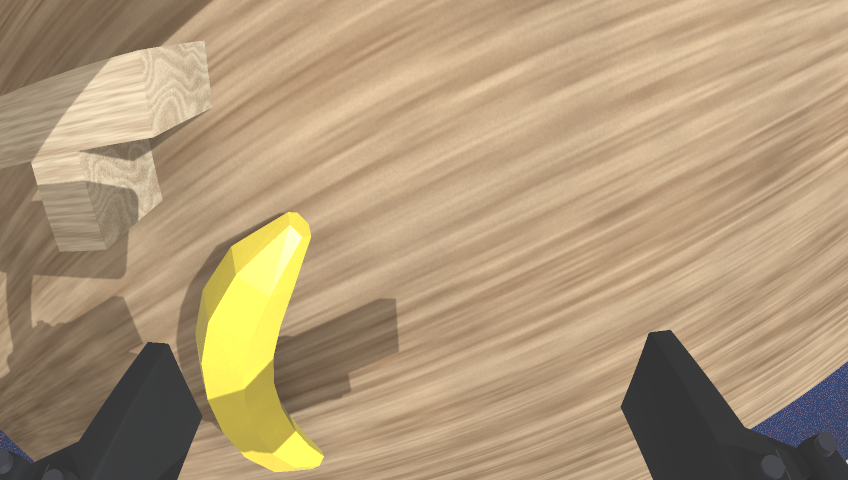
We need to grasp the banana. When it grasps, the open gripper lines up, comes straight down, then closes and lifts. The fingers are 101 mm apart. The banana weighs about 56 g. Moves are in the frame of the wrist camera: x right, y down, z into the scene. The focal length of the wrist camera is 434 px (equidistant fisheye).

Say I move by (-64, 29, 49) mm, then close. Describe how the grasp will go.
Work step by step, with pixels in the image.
Open fingertips: (121, 397) and (372, 417)
Their height above the table: 28 mm
Way in: clear.
Between the pads: nothing. They close 2 mm short of it.
Answer: The fingers miss it, and close on air.
